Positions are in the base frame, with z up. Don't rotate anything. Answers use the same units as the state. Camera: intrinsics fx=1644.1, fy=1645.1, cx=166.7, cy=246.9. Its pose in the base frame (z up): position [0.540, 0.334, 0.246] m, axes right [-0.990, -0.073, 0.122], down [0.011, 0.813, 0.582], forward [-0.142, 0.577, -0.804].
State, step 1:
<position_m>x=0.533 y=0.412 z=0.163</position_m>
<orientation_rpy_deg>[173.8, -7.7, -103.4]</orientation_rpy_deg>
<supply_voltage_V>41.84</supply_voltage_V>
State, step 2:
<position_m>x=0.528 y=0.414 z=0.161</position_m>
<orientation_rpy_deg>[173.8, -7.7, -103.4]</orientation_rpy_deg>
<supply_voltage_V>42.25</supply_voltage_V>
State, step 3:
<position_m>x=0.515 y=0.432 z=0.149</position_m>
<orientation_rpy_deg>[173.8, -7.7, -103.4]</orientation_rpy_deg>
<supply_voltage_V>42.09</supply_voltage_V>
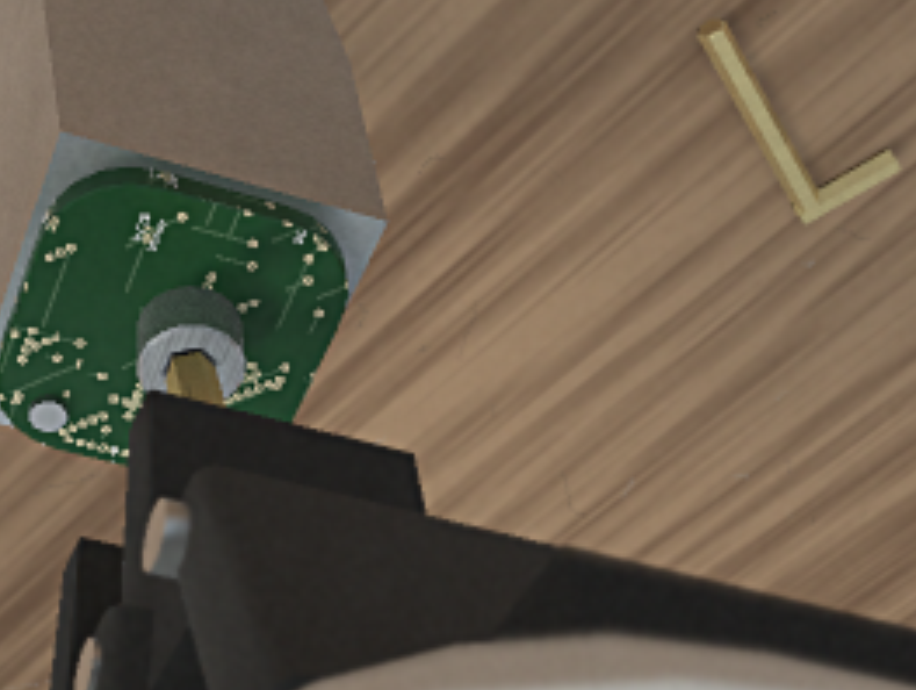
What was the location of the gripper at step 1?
x=0.533 y=0.412 z=0.163
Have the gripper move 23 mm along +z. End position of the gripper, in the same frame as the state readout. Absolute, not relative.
x=0.515 y=0.432 z=0.172
